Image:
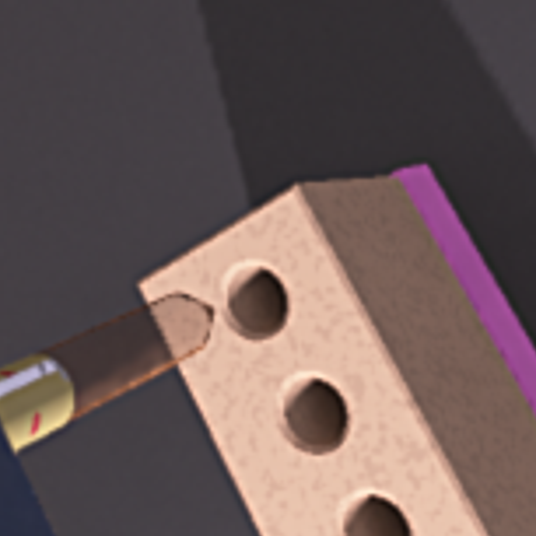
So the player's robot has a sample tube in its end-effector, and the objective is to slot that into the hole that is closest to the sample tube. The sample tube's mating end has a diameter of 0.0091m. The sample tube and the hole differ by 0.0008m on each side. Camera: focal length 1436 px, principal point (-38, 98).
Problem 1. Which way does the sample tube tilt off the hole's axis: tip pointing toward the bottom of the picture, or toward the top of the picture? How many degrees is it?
up, 7 degrees
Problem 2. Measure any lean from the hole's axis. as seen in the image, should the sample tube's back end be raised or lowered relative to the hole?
it should be raised.
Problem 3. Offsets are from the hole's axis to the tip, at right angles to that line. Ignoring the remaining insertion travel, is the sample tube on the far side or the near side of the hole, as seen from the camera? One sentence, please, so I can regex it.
It is on the near side.
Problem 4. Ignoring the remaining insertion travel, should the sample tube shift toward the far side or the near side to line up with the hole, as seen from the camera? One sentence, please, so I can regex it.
It should shift toward the far side.
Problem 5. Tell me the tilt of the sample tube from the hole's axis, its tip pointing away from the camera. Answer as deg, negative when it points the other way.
1
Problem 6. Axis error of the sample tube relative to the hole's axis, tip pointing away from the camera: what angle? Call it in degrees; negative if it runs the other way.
1
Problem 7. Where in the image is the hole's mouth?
(253, 300)
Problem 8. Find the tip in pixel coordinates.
(207, 311)
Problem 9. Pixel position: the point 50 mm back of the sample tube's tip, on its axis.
(16, 404)
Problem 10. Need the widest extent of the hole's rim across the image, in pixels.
69 px
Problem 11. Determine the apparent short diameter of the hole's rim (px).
60 px
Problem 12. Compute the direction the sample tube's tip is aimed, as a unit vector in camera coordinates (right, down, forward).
[0.59, -0.10, 0.80]
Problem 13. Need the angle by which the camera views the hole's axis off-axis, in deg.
28 degrees
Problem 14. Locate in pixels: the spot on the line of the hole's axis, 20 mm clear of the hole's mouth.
(189, 313)
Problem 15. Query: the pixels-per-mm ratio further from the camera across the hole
5.6
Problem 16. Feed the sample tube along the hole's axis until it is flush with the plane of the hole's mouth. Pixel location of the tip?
(267, 299)
